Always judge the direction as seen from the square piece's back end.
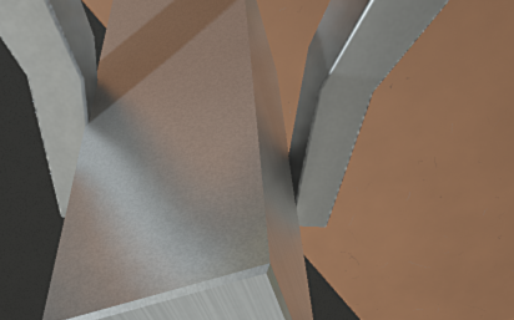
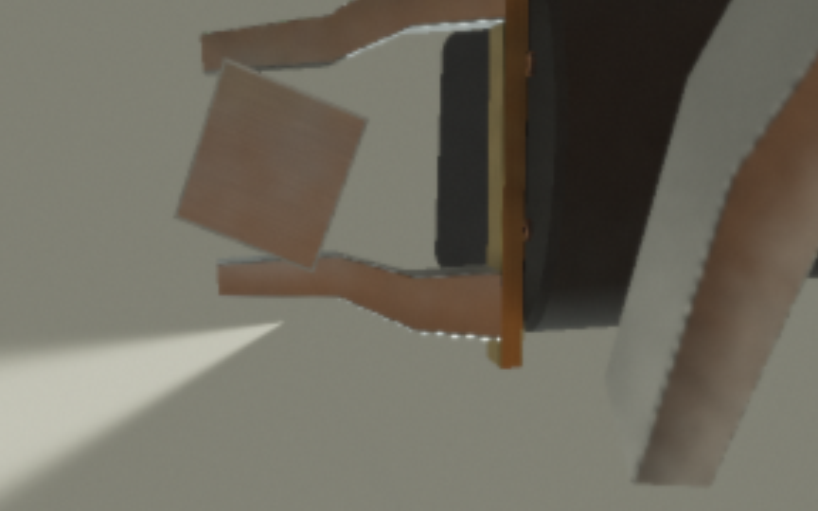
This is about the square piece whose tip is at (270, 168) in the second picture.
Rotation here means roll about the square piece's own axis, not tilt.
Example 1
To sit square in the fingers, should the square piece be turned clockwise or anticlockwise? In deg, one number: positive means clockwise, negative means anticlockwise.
+24
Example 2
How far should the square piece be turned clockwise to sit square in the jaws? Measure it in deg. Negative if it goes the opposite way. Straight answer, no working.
+24
